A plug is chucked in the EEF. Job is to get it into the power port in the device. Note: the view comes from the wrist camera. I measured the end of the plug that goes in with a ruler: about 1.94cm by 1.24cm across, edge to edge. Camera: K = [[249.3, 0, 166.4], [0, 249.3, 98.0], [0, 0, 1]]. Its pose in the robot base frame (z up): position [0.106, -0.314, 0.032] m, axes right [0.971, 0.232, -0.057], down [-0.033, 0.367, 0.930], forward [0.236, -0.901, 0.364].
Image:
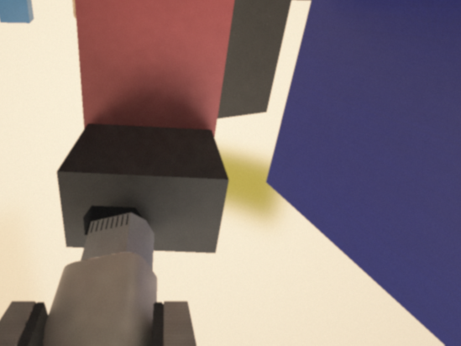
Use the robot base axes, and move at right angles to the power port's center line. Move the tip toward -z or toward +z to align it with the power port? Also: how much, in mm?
0 mm
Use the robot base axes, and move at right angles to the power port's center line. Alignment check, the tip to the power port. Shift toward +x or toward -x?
-x
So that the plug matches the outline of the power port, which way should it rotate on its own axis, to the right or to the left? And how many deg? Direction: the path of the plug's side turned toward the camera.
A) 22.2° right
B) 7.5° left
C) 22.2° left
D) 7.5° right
A
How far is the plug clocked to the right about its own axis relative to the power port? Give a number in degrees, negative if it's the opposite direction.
-22.2
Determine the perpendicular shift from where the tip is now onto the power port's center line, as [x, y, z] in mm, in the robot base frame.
[-2.2, -0.5, 0.2]
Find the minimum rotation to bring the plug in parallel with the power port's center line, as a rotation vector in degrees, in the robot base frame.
[-8, -2, 1]
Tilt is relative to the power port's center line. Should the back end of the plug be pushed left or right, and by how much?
Left, 2.2°
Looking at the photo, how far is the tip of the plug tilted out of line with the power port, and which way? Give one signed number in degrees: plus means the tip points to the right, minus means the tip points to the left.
-2.2°
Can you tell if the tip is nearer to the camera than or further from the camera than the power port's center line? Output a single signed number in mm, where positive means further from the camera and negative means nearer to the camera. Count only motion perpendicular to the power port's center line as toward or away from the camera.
-1
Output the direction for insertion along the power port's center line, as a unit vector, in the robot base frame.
[0.23, -0.97, 0.00]
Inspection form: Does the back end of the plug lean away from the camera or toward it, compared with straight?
The back end leans 8.1° away from the camera.
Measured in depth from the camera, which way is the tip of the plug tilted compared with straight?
Toward the camera
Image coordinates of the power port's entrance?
[113, 221]
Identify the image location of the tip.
[119, 228]
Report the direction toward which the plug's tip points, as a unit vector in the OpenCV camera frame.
[0.00, -0.50, 0.87]
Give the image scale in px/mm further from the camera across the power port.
2.3
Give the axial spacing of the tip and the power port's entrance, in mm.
3 mm
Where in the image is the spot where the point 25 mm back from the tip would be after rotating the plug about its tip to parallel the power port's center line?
[99, 320]
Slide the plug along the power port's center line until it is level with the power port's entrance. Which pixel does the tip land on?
[120, 221]
